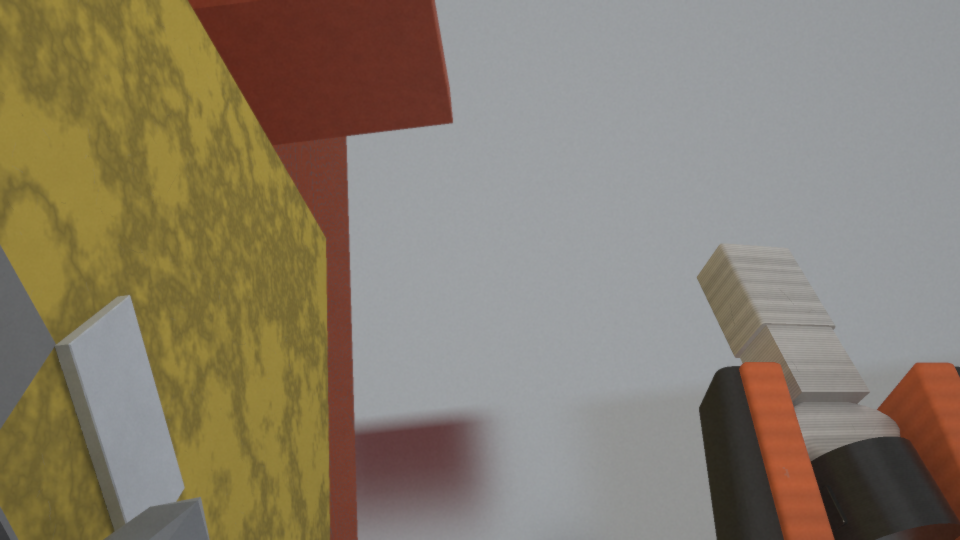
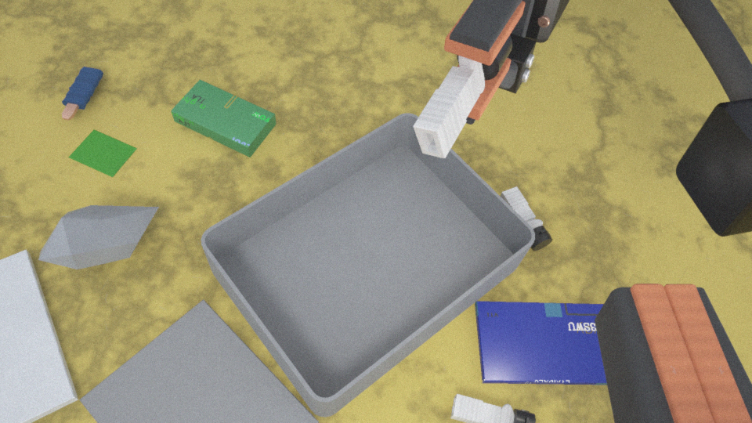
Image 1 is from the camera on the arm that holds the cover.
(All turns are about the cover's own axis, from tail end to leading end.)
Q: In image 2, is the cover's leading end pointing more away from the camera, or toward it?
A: toward
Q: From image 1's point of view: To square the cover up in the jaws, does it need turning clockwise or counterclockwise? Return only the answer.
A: counterclockwise
